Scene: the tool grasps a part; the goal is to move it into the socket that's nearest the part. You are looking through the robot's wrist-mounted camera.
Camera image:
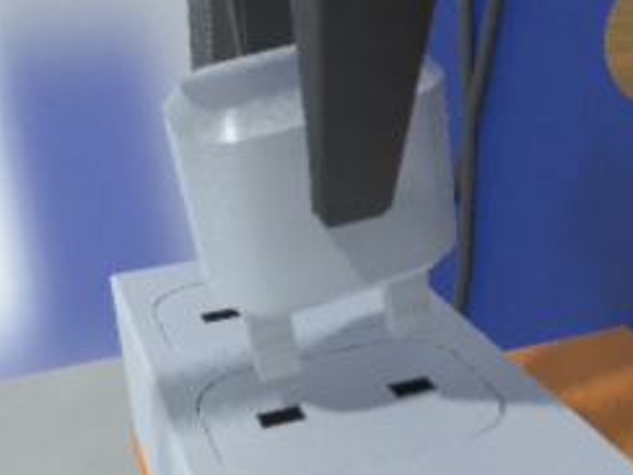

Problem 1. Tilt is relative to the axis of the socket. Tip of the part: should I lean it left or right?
Left.
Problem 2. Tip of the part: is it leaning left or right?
Right.
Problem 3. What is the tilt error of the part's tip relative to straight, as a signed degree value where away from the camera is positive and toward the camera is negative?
+9°
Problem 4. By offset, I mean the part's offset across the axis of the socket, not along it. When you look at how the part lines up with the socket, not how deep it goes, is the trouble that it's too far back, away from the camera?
Yes
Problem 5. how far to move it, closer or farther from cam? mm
closer, 2 mm
